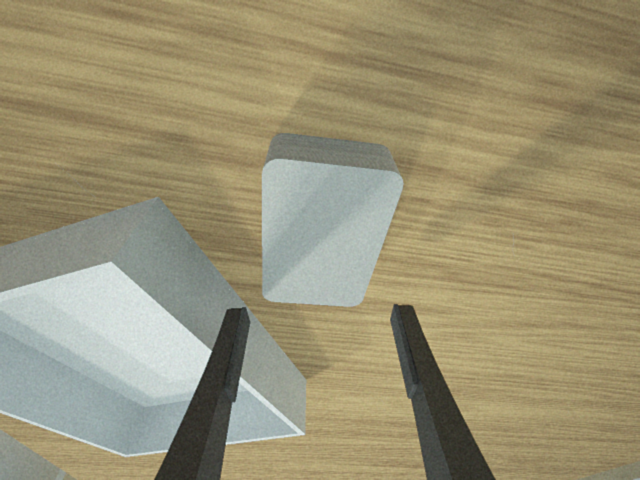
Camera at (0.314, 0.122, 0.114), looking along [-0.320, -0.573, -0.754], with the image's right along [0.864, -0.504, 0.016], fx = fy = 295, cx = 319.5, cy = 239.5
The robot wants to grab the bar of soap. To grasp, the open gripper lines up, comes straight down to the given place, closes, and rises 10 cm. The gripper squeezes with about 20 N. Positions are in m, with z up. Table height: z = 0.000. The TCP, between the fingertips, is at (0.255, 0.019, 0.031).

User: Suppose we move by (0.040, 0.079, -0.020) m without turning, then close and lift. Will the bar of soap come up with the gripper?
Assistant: No.

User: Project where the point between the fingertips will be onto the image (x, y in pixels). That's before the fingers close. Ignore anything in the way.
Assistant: (304, 104)

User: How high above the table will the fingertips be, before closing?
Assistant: 0.010 m
